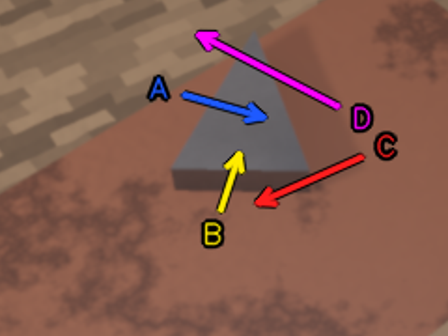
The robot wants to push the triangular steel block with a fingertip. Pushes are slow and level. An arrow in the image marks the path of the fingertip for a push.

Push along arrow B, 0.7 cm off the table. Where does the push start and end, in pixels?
From [220, 210] to [239, 154]

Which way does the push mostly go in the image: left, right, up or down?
up

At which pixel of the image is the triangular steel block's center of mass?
[246, 131]

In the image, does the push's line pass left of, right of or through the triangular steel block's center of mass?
Through it

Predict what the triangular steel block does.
It slides along with almost no turn.
